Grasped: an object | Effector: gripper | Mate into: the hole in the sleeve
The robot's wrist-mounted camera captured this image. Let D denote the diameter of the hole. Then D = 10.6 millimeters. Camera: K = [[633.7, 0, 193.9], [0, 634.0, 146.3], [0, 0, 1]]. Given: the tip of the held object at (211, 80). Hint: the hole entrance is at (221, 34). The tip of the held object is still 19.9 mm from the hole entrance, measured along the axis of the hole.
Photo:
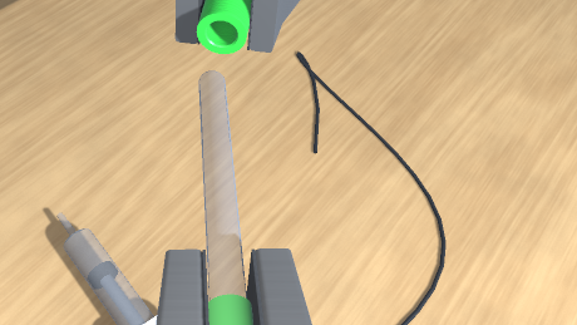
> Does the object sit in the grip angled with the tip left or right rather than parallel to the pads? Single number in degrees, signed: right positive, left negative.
0.0
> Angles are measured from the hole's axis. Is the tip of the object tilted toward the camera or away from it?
away
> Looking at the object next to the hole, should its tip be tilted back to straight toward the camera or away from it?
Its tip should be tilted back toward the camera.
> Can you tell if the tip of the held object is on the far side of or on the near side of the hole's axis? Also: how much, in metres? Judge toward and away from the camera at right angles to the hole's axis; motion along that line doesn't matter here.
Far side, 0.0032 m
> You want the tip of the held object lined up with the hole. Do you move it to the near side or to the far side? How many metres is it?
Near side, 0.0032 m
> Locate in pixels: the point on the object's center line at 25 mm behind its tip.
(215, 130)
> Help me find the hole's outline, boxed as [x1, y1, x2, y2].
[206, 21, 236, 46]
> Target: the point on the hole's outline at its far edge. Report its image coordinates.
(218, 46)
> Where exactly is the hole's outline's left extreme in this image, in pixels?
(206, 30)
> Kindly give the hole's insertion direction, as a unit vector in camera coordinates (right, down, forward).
[0.19, -0.73, 0.65]
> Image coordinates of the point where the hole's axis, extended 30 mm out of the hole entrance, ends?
(206, 94)
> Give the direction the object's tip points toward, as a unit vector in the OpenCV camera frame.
[-0.02, -0.67, 0.74]
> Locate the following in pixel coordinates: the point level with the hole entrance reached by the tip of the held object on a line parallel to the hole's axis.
(221, 41)
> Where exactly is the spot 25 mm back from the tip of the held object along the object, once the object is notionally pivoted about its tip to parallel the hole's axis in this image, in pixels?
(197, 136)
